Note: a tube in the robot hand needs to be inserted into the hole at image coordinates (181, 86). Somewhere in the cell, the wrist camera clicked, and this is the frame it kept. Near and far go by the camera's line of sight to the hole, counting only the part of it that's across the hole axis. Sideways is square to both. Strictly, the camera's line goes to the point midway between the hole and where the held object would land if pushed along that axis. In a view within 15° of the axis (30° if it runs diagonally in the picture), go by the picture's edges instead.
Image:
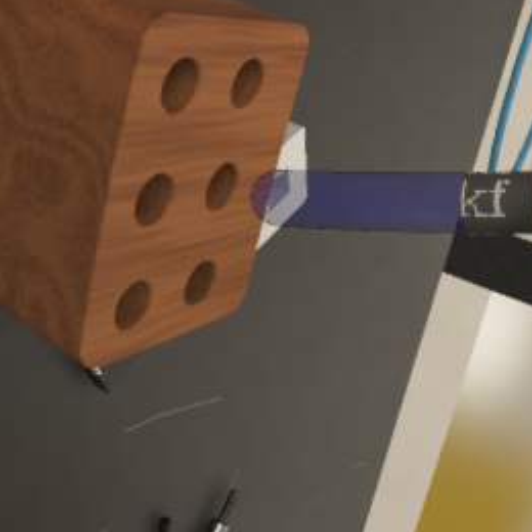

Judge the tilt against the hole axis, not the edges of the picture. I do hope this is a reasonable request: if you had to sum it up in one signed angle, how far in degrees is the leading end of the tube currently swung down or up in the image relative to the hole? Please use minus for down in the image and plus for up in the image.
-19°

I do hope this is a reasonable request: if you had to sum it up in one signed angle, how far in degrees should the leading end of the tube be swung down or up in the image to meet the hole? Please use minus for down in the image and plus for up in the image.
+19°

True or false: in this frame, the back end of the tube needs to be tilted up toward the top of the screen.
False

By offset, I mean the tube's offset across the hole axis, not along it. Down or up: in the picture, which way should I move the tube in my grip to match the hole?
up

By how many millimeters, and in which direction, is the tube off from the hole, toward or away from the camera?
10.5 mm toward the camera

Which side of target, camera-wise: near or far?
Near.

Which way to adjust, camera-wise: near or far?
Far.
